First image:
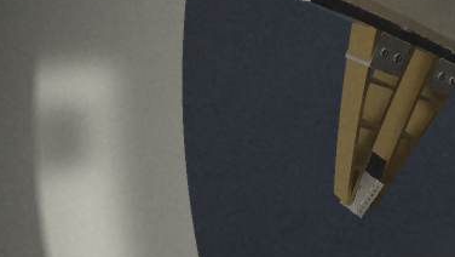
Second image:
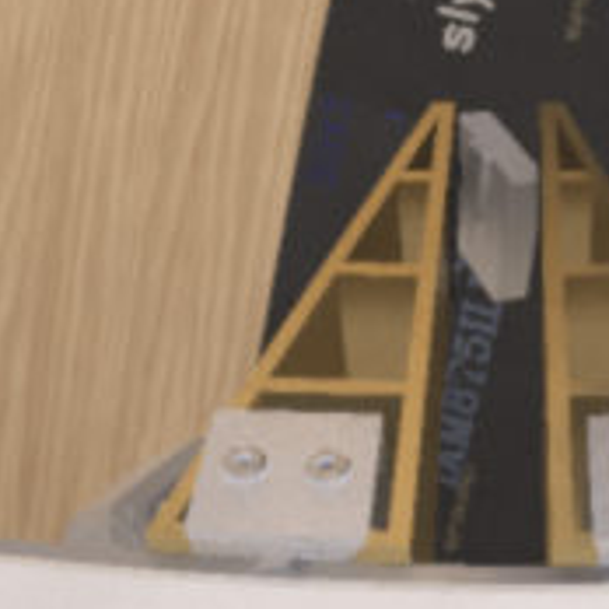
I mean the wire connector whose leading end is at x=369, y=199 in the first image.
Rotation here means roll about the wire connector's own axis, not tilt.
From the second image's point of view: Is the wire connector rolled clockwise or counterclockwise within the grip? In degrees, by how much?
counterclockwise, 24°
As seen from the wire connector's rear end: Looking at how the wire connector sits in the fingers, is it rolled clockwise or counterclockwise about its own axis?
counterclockwise
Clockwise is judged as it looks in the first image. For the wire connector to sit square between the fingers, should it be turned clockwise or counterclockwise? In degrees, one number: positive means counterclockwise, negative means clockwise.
24
